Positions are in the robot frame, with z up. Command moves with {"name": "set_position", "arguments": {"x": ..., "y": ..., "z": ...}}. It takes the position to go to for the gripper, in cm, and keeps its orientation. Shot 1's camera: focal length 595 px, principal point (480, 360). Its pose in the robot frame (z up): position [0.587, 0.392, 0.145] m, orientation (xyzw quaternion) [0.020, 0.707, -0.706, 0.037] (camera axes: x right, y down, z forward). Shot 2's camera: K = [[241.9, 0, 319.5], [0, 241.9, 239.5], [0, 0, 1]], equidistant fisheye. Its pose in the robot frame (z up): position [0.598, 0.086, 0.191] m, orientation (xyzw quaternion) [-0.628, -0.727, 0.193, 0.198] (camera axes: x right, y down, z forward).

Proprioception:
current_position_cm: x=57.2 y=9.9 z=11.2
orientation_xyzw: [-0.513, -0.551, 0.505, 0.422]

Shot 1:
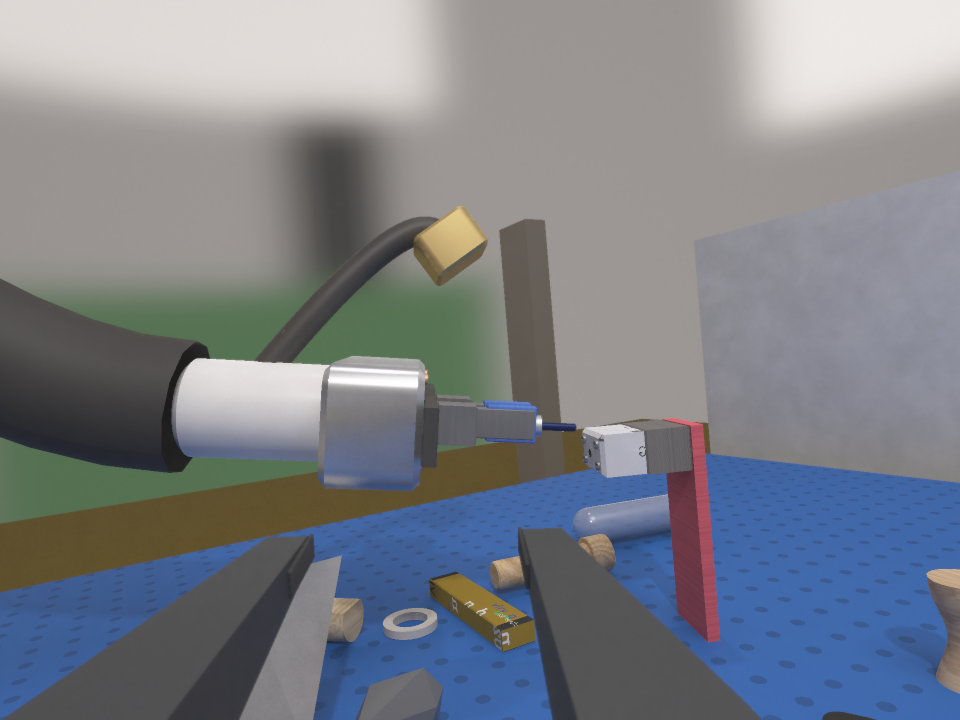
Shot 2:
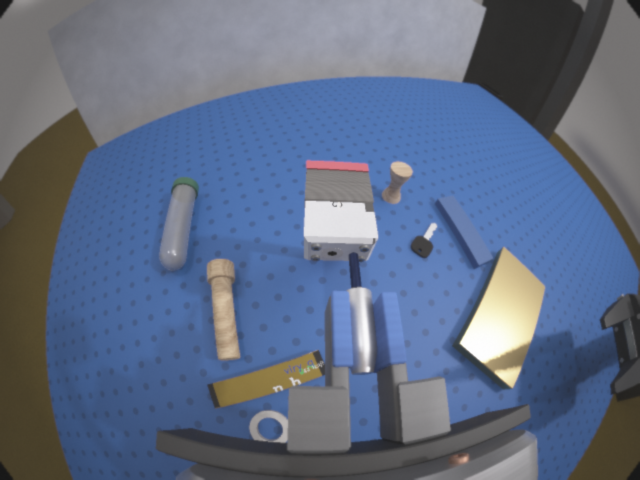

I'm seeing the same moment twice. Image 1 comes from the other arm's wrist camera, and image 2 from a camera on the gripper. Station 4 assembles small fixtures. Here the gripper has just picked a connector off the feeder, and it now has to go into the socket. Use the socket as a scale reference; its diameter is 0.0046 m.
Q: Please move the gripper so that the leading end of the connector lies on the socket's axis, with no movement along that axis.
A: {"name": "set_position", "arguments": {"x": 57.3, "y": 9.2, "z": 9.7}}
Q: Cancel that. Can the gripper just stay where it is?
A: {"name": "set_position", "arguments": {"x": 57.2, "y": 9.9, "z": 11.2}}
